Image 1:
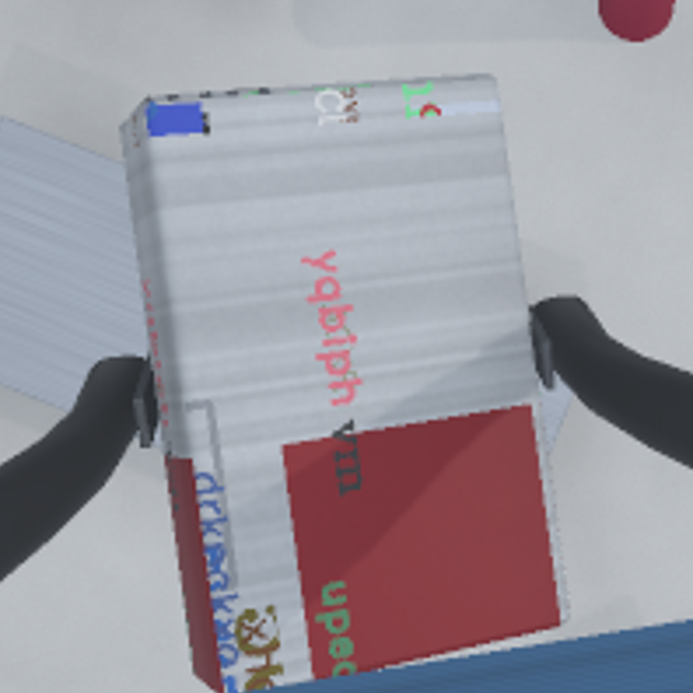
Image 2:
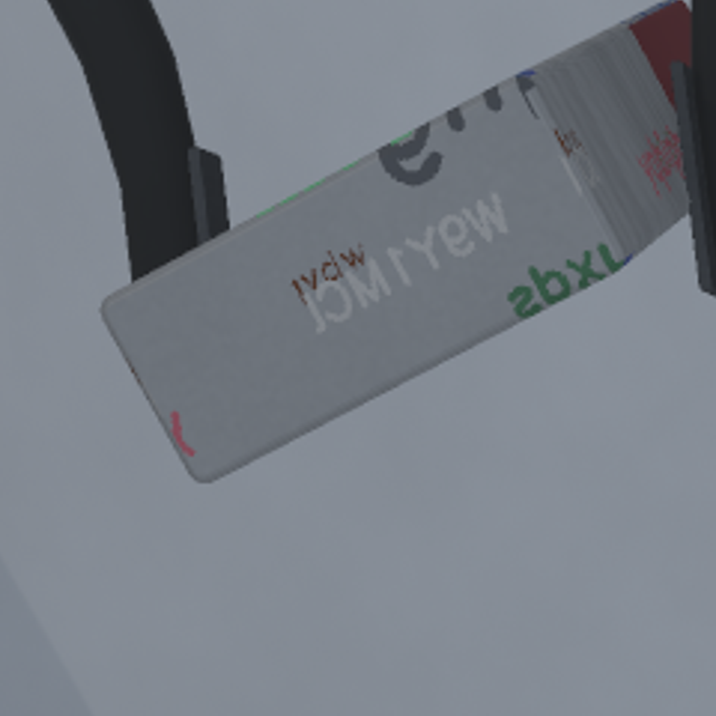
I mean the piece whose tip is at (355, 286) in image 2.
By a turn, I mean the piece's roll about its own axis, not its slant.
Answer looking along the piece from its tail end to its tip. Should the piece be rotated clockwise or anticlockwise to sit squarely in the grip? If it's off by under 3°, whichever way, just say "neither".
Anticlockwise

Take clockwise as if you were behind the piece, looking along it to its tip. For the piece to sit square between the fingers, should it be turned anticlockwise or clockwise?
Anticlockwise

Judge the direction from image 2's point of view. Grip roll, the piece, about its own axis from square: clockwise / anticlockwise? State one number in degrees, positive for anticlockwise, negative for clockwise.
18

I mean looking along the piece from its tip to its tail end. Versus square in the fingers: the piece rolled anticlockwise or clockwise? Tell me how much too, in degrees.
18° anticlockwise
